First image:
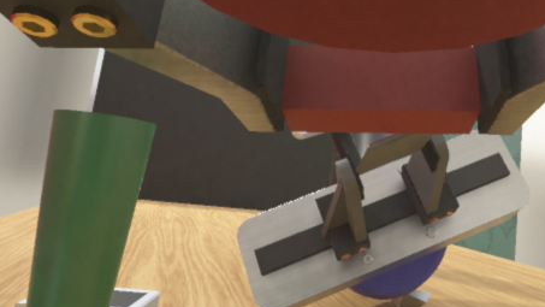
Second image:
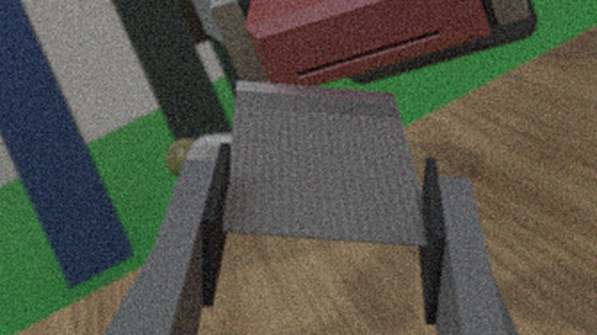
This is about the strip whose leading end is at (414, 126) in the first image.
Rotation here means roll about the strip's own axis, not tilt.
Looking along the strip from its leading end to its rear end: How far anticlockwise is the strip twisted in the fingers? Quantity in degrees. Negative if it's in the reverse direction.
+2.5
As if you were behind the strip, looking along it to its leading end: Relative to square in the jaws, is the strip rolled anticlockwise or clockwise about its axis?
Clockwise
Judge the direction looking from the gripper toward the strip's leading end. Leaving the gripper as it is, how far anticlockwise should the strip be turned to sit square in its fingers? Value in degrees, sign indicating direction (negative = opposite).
+2.5
